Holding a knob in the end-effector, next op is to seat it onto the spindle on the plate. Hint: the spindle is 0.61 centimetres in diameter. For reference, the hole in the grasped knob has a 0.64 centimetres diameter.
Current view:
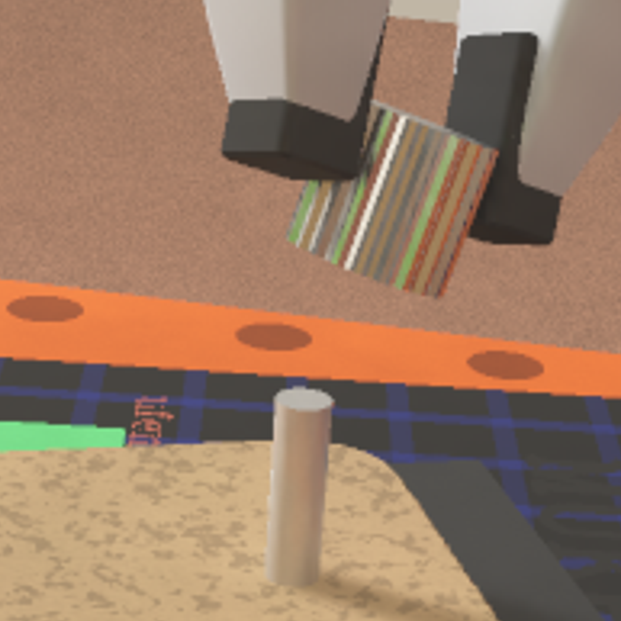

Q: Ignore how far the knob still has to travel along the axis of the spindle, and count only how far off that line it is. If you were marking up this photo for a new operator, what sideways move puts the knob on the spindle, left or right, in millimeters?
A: Left, 5 mm
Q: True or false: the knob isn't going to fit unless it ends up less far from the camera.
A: True
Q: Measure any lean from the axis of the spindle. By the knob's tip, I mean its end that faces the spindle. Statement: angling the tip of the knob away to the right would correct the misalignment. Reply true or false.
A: true
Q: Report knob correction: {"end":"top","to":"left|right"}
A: {"end":"top","to":"left"}
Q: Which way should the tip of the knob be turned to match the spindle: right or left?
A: Right
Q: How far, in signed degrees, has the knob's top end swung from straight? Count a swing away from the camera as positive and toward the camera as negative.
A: +12°
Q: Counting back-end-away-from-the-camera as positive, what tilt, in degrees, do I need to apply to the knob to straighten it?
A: -12 degrees
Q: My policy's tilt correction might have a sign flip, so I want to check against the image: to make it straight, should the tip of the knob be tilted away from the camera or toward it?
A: The tip should be tilted away from the camera.
